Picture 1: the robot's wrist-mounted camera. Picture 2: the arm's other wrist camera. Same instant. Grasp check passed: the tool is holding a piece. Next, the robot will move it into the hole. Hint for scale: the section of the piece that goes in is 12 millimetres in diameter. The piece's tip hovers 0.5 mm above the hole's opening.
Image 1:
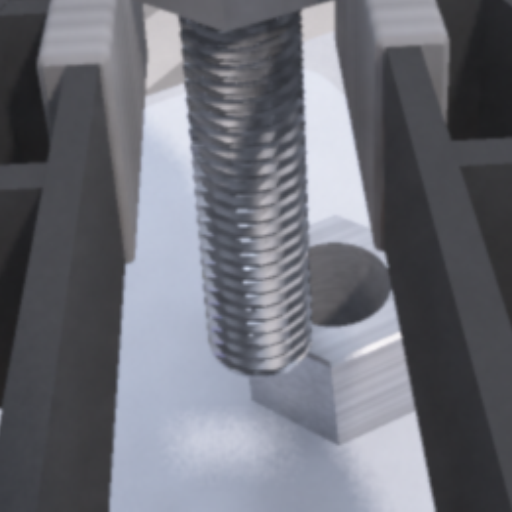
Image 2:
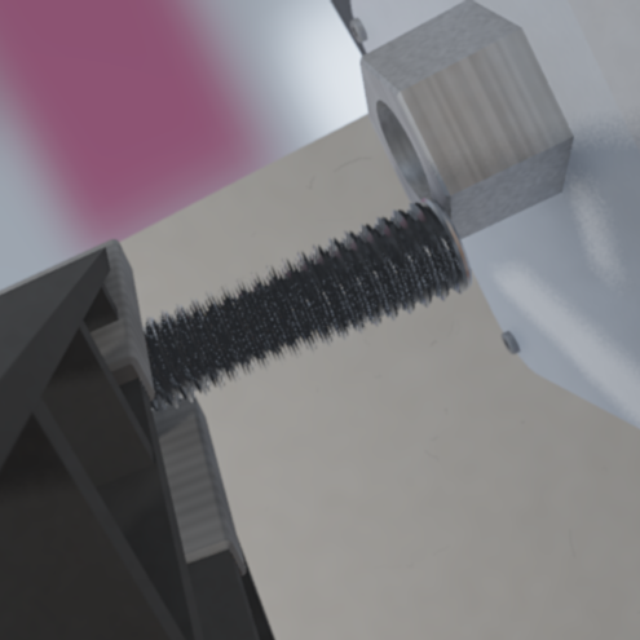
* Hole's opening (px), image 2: (403, 152)
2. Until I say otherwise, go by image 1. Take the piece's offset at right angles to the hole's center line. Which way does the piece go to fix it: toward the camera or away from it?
Away from the camera, 8 mm.
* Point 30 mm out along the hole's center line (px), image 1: (312, 75)
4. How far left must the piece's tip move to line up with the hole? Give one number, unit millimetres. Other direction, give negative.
-9
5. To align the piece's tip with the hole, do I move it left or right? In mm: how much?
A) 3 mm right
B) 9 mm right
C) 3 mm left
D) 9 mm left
B
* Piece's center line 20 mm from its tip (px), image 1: (251, 202)
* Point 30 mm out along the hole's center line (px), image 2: (171, 269)
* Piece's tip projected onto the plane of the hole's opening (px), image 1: (260, 341)
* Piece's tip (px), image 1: (260, 338)
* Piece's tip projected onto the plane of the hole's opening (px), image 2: (453, 240)
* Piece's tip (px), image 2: (449, 242)
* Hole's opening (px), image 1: (333, 283)
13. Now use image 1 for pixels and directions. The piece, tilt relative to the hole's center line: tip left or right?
Left
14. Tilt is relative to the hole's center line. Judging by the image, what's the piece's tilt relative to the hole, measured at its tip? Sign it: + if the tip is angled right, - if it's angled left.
-3°
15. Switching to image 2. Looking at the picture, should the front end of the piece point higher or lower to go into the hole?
higher
